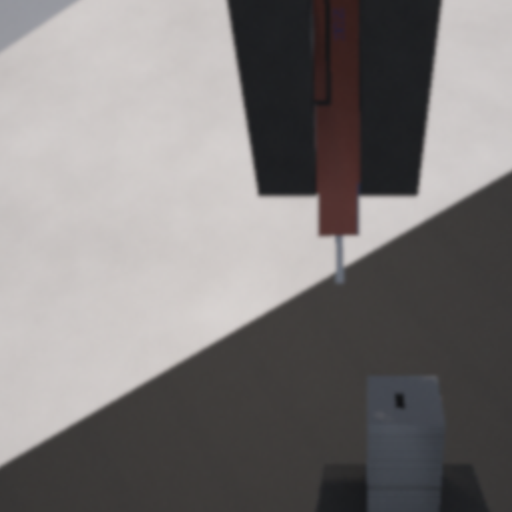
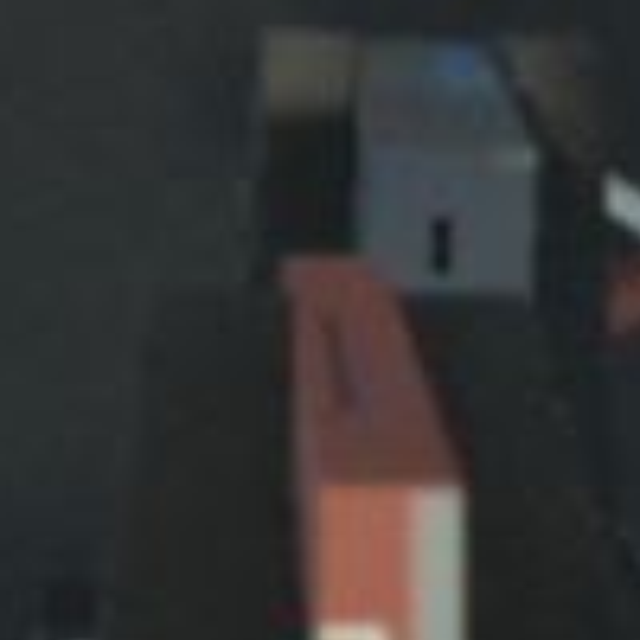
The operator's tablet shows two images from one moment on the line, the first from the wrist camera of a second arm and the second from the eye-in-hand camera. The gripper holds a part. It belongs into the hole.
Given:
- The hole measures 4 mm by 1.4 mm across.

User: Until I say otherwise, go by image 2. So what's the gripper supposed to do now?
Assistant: Swing the part's rear end 7° away from the viewer, pivoting on its tip. Shift the part 8.3 mm to the right and 4.0 mm away from the viewer. Then guide it straight in.
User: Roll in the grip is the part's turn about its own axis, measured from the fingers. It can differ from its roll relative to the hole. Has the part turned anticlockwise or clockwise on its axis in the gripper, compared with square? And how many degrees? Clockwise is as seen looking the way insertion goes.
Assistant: Can't tell exactly from this view: somewhere between 13° clockwise and 16° anticlockwise. A closer look or another angle would help.
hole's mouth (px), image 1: (399, 400)
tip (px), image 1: (339, 279)
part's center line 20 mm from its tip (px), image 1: (338, 134)
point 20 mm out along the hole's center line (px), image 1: (403, 281)
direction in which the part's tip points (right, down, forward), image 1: [0.00, 0.92, 0.39]
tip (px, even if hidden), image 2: (326, 303)
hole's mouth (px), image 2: (441, 245)
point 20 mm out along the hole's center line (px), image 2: (470, 339)
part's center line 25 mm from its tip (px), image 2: (346, 399)
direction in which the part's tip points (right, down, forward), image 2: [0.00, -0.02, 1.00]
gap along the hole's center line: 19.5 mm
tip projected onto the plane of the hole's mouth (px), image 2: (314, 215)
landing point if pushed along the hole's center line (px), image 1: (341, 393)
